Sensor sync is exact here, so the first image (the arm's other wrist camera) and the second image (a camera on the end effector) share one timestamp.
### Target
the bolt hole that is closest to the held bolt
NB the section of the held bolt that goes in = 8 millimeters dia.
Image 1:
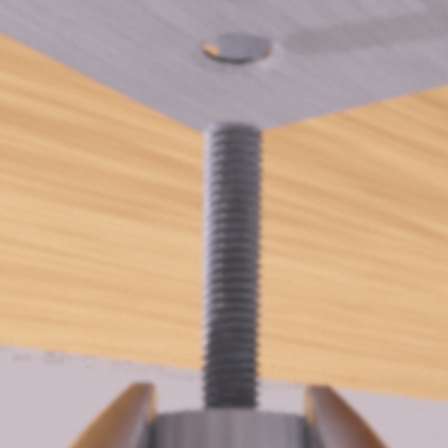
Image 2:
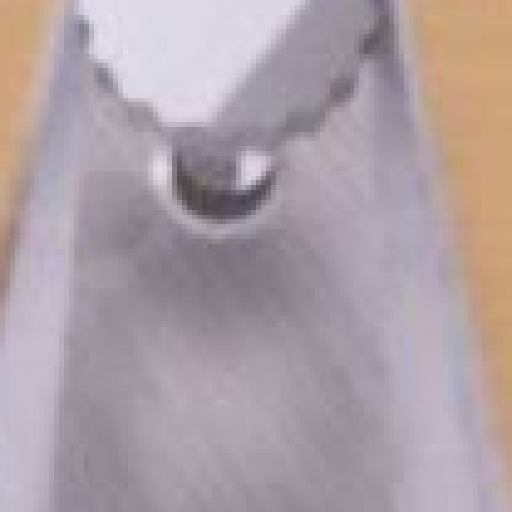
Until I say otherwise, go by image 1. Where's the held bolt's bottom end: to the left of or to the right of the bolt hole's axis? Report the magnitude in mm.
0 mm

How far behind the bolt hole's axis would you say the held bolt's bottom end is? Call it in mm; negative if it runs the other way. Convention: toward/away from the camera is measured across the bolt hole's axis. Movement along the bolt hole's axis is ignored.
0
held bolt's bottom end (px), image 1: [233, 131]
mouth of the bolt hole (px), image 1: [237, 55]
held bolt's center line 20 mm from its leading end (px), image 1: [232, 280]
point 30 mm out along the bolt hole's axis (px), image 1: [235, 278]
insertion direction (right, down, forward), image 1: [0.01, -1.00, 0.08]
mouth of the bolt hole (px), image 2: [221, 169]
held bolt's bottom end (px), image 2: [226, 147]
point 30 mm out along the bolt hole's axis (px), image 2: [222, 85]
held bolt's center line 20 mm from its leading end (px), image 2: [227, 88]
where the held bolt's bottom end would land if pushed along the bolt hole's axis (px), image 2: [226, 172]
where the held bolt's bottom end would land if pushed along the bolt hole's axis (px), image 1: [234, 54]
